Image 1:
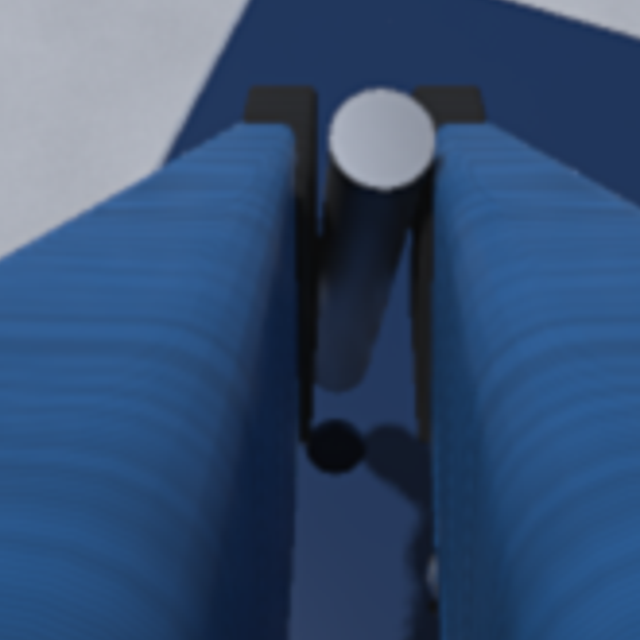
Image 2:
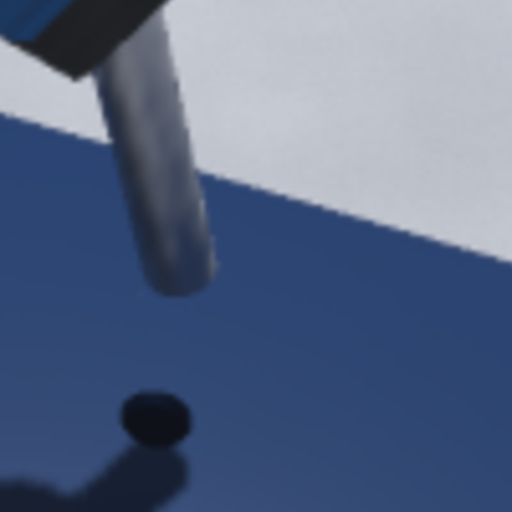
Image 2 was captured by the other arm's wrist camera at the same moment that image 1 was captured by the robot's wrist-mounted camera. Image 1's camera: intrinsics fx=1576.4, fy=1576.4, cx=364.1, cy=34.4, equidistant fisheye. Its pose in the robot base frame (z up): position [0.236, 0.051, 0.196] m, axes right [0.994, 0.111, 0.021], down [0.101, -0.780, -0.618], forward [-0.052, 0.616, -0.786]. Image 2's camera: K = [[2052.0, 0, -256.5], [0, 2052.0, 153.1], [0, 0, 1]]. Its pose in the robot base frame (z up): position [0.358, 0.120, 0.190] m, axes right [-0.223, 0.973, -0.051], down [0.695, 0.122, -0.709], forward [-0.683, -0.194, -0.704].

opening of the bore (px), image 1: (335, 446)
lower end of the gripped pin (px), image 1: (336, 361)
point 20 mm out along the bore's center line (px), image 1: (336, 372)
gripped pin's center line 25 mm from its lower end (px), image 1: (349, 302)
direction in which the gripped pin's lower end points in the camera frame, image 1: [-0.06, 0.41, 0.91]
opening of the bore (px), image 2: (156, 419)
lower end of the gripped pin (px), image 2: (179, 268)
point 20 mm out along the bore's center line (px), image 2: (175, 285)
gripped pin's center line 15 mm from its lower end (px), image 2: (154, 159)
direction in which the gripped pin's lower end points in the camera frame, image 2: [0.29, 0.67, 0.68]
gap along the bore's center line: 22.3 mm
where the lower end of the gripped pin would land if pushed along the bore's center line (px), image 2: (157, 419)
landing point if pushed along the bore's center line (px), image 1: (335, 445)
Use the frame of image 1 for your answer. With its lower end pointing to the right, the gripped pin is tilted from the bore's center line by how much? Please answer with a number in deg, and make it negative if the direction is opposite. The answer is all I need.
-2
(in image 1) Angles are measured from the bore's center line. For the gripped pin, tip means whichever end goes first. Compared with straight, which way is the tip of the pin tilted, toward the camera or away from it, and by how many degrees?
Away from the camera, 14°
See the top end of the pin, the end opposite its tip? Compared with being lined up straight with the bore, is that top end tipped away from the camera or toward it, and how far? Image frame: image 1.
Toward the camera, 14 degrees.
